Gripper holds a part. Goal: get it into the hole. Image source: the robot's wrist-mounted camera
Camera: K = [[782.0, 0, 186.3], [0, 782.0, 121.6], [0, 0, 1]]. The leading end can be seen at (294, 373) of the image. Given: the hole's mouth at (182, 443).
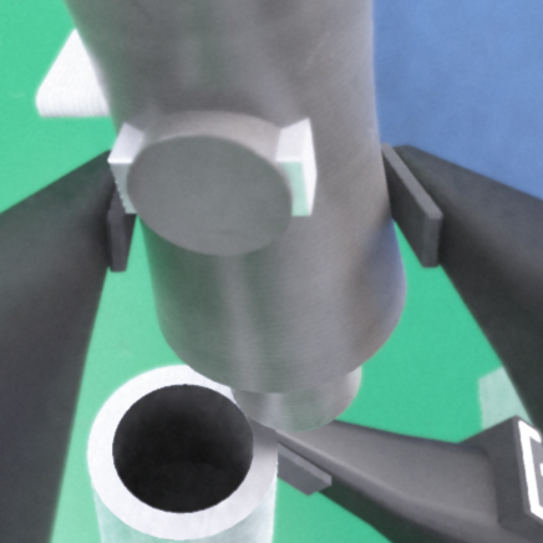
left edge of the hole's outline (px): (112, 440)
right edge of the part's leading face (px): (357, 370)
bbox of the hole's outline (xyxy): [112, 384, 253, 513]
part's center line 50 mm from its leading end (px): (227, 23)
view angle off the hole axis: 33°
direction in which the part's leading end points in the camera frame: [0.19, 0.78, 0.60]
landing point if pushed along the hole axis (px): (292, 393)
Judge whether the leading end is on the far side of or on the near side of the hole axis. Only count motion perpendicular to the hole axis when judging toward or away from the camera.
far side
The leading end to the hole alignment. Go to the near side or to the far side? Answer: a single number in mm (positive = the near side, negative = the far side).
7.7
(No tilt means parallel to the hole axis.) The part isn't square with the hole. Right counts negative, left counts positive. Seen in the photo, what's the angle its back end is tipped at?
10°
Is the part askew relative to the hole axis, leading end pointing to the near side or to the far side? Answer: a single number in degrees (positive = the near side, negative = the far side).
-3
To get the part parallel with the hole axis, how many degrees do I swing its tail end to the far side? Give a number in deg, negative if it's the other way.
3
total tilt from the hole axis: 10°
